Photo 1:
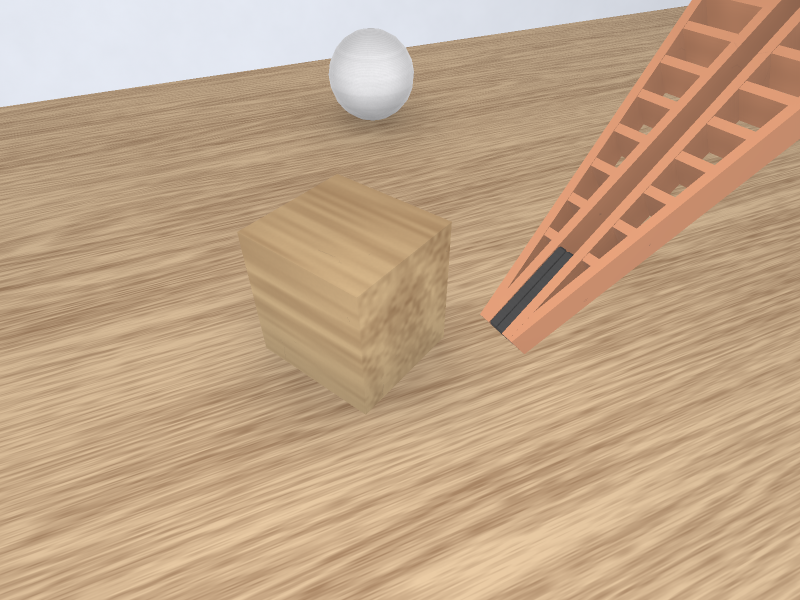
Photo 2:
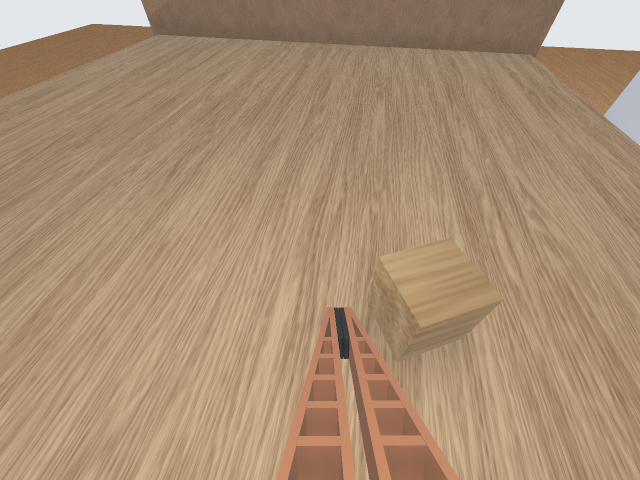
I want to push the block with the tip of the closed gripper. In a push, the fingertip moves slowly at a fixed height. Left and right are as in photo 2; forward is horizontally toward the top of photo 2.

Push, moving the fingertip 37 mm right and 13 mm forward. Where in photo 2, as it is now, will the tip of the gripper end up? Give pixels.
(408, 293)

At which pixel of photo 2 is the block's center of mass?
(423, 300)

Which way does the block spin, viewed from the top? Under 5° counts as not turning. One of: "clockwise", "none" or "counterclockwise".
none

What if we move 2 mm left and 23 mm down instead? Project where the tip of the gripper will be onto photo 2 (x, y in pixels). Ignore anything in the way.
(332, 334)

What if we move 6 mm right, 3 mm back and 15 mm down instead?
(348, 334)

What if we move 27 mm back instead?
(341, 376)
